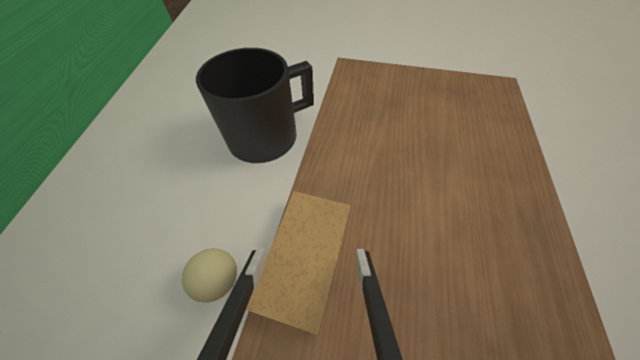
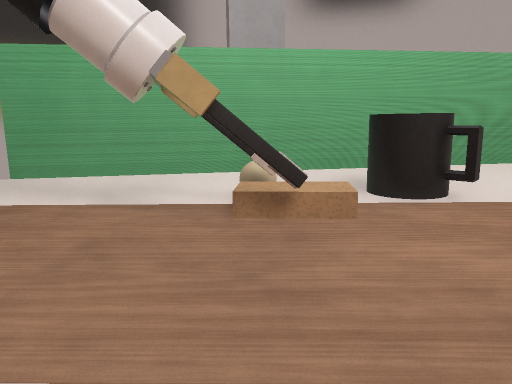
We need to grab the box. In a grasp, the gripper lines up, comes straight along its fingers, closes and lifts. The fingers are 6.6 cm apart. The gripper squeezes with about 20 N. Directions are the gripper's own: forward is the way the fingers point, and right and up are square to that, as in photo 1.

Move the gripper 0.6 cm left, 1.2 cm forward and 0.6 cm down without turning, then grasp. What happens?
It's held firmly, and lifts cleanly.

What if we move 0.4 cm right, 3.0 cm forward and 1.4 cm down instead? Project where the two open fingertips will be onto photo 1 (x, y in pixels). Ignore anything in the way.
(278, 249) and (355, 250)
